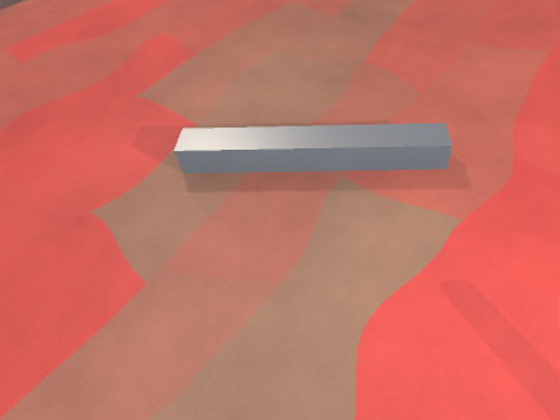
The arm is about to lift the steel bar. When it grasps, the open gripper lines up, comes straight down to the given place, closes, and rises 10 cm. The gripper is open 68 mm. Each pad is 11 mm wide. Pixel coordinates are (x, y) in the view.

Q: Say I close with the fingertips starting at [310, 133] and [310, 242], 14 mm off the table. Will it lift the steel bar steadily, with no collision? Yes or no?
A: No
